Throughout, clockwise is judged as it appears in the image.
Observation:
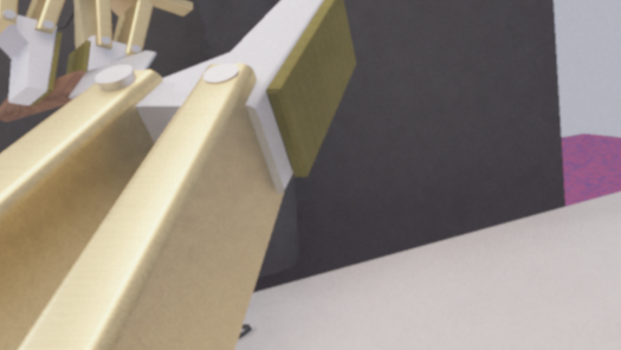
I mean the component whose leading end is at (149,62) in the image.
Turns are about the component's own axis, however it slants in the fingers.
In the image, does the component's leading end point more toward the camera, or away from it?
Toward

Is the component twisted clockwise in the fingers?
Yes
